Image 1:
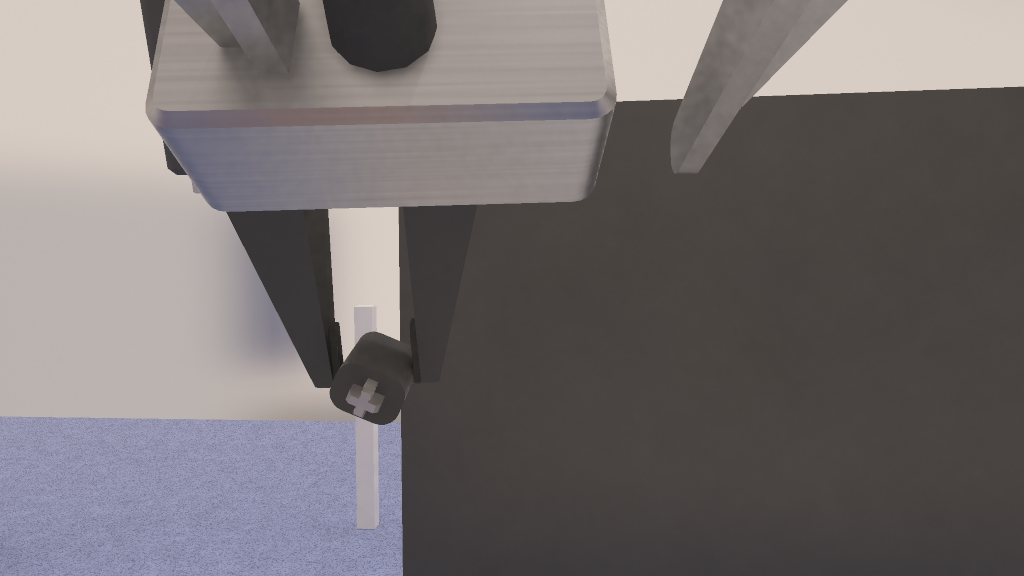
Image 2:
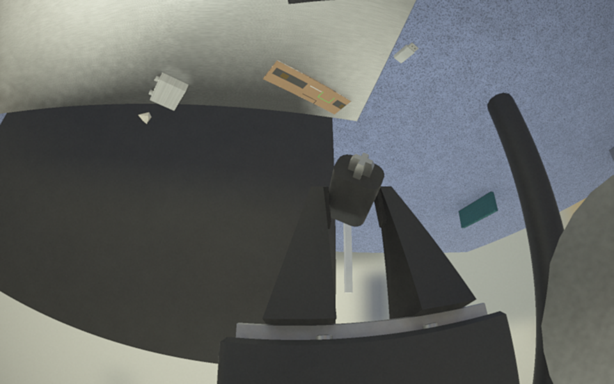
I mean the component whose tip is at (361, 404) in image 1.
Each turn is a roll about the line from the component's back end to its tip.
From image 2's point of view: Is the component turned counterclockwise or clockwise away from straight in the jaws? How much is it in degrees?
26° clockwise

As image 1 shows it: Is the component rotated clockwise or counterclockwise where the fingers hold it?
clockwise

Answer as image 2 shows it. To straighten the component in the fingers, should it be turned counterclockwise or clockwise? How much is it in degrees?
26° counterclockwise
